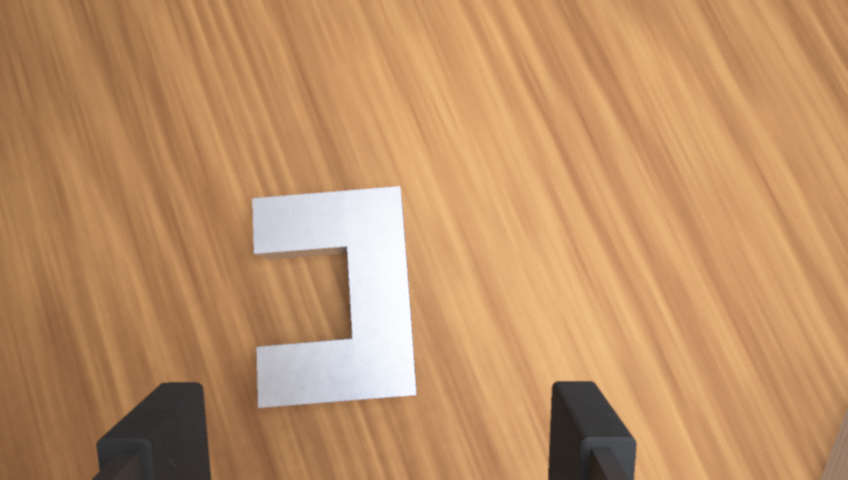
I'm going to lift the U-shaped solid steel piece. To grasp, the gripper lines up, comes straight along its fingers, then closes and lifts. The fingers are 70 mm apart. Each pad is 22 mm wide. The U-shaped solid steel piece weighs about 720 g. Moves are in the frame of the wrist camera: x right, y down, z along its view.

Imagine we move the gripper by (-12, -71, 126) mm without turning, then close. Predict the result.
The fingers miss it, and close on air.
